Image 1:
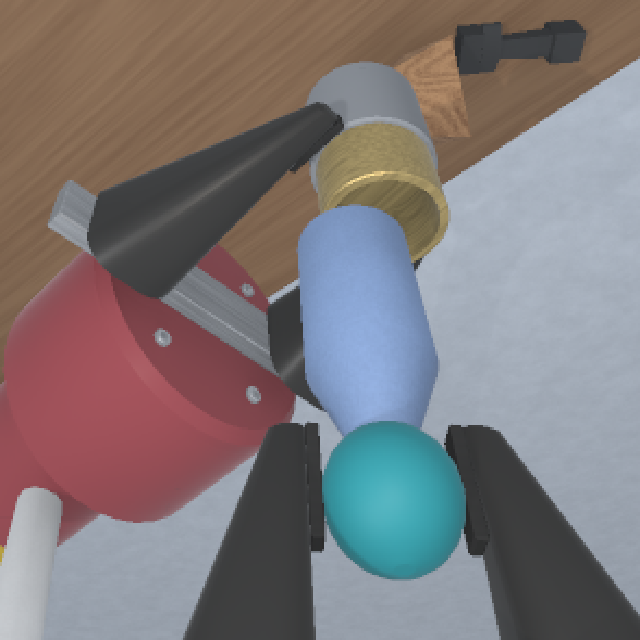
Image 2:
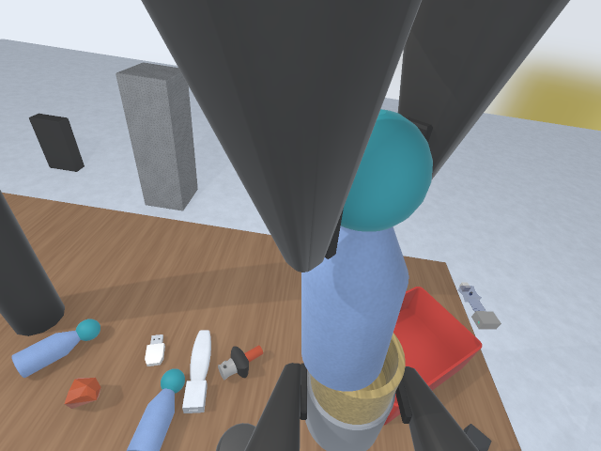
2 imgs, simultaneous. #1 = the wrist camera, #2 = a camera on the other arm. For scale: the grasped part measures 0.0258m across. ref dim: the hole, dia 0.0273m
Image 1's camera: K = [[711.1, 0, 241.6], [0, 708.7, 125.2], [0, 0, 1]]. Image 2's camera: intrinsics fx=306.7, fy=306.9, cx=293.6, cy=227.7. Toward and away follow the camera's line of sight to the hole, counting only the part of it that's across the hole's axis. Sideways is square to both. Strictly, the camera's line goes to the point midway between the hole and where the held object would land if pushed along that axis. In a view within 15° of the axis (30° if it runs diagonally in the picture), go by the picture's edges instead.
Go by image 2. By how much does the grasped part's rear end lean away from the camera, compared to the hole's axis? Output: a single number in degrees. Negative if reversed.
1.2

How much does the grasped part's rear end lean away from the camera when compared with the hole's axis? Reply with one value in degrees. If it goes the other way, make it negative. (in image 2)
1.2

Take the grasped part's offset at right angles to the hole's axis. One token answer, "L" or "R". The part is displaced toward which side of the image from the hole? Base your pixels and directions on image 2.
L

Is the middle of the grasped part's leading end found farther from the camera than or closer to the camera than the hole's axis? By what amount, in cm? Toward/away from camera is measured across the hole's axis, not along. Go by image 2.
0.79 cm closer

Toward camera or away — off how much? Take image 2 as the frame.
7.9 mm toward the camera.

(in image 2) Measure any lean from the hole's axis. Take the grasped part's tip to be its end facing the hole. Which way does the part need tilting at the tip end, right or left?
Left

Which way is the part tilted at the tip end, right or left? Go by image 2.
Right
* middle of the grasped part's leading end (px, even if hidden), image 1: (351, 247)
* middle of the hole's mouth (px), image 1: (385, 223)
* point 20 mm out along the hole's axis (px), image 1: (397, 281)
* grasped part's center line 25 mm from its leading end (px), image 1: (364, 325)
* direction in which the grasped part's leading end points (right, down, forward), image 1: [0.03, -0.51, 0.86]
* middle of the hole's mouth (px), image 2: (358, 350)
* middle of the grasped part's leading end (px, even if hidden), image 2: (341, 350)
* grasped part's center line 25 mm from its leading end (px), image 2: (349, 298)
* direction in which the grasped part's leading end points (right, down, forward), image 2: [0.01, 0.79, 0.61]
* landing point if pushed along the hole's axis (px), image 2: (338, 365)
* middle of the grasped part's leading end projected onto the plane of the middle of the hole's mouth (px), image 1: (347, 220)
